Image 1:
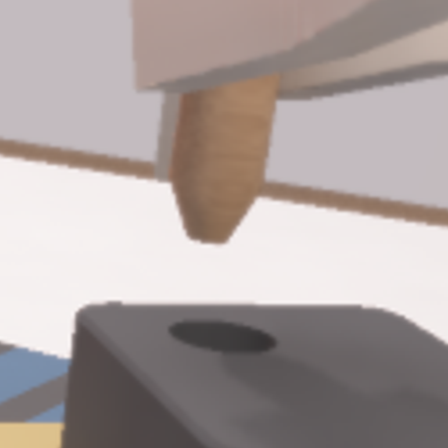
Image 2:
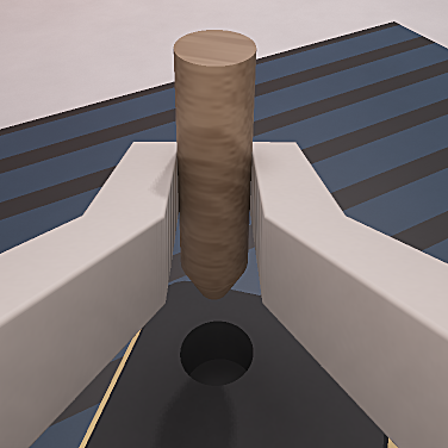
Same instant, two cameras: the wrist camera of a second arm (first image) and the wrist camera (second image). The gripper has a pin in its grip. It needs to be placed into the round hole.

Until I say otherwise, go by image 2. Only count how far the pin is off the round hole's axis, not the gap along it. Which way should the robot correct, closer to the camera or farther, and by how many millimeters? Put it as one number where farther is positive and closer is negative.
-4.9 mm
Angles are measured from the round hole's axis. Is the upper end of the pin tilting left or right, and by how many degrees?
Right, 2 degrees
